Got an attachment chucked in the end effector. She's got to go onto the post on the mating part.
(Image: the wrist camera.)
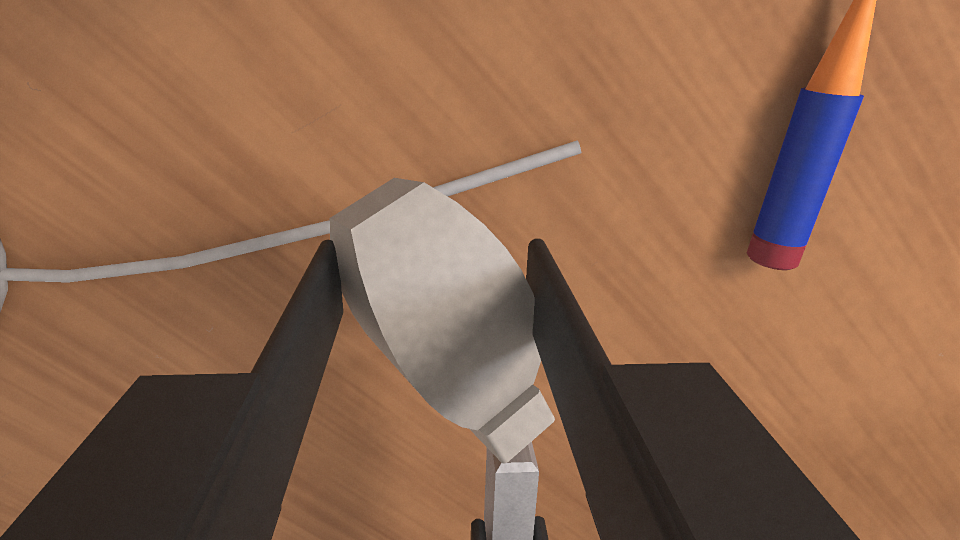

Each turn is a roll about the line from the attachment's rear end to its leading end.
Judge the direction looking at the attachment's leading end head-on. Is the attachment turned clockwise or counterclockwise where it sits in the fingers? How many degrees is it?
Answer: clockwise, 26 degrees
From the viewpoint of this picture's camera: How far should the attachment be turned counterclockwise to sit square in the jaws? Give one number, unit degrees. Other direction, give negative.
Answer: -26
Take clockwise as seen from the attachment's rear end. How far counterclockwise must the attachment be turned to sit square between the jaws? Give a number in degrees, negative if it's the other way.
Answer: -26
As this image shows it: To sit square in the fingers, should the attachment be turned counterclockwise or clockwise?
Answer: clockwise
